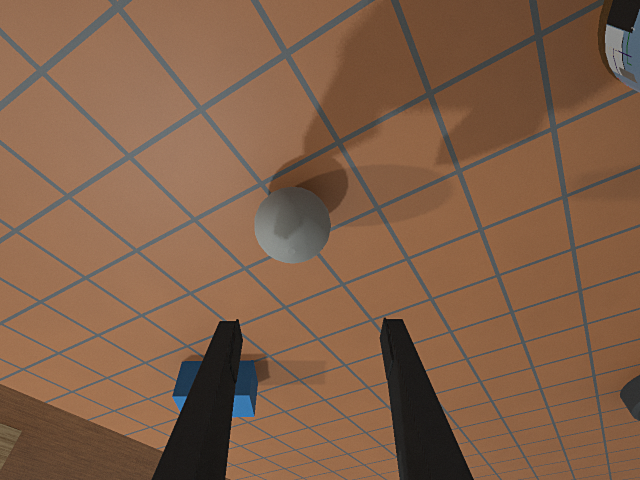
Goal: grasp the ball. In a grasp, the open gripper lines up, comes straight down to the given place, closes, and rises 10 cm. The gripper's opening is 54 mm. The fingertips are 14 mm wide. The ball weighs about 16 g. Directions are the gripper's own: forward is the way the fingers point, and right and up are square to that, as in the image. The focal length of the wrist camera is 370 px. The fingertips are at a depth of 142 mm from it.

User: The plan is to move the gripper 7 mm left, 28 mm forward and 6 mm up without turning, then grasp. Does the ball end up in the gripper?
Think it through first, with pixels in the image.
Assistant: Open fingertips: [231, 267] and [357, 265]
Their height above the table: 48 mm
Way in: clear.
Between the pads: nothing. They close 10 mm short of it.
Answer: No

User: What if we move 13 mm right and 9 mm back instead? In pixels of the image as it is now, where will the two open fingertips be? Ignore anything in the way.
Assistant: [273, 349] and [419, 347]

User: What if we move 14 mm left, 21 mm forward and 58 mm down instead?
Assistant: [234, 361] and [336, 360]

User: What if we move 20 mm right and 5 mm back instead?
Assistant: [292, 340] and [435, 338]

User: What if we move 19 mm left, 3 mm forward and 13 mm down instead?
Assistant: [199, 342] and [330, 340]
